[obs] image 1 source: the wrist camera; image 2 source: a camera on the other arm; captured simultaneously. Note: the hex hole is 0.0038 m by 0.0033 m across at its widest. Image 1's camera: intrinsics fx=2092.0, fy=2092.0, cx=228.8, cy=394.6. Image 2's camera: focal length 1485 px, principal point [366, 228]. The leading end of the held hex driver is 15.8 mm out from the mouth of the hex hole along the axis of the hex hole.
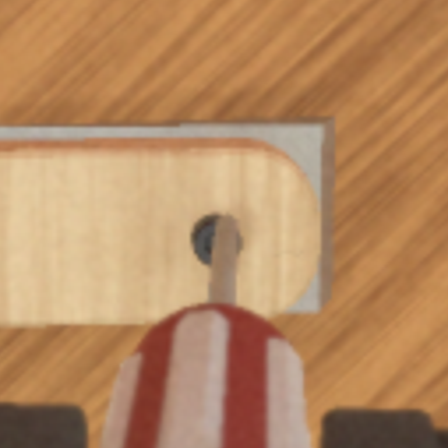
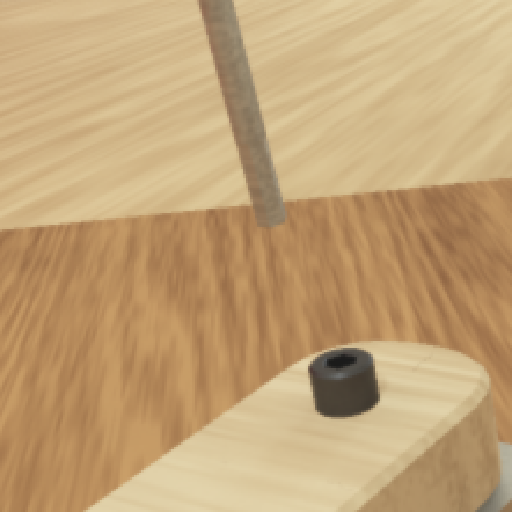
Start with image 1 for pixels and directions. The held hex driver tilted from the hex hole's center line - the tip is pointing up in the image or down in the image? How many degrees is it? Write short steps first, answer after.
Tip at [227, 225]
50 mm back along its center line: [220, 314]
If it were straight, that would be at [267, 307]
The difference has a component of 7.1 px down in the image
At about 8.32 px/mm, that's 7.1 / 8.32 = 0.9 mm
Its rear end leans asin(0.9 / 50) = 1° that way, so its tip points up in the image
=> Up, 1°

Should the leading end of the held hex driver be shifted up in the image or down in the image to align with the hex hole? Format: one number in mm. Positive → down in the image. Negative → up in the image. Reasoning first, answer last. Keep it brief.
Tip at [227, 225], hex hole at [217, 244]
Gap along the axis ≈ 15.8 mm
Pushed straight in, it lands at [217, 204]
Its miss has a component of 39.9 px up in the image
Scale that way ≈ 6.68 px/mm
Offset = 39.9 / 6.68 = 6.0 mm
=> 6.0

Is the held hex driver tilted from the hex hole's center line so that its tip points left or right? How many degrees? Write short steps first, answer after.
Tip at [227, 225]
50 mm back along its center line: [220, 314]
If it were straight, that would be at [267, 307]
The difference has a component of 47.3 px left
At about 8.51 px/mm, that's 47.3 / 8.51 = 5.6 mm
Its rear end leans asin(5.6 / 50) = 6° that way, so its tip points right
=> Right, 6°

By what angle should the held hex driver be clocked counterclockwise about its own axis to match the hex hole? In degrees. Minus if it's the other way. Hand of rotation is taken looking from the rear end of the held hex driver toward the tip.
0
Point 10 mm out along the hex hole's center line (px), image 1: [224, 258]
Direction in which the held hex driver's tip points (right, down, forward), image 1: [0.02, -0.29, 0.96]
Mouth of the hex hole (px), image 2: [340, 360]
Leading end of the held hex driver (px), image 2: [272, 222]
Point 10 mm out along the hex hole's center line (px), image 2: [325, 276]
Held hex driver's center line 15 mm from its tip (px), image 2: [239, 94]
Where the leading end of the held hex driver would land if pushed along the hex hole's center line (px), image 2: [297, 353]

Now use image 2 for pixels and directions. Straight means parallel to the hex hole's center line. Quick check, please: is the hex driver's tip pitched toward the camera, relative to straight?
No

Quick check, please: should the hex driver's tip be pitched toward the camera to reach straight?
Yes
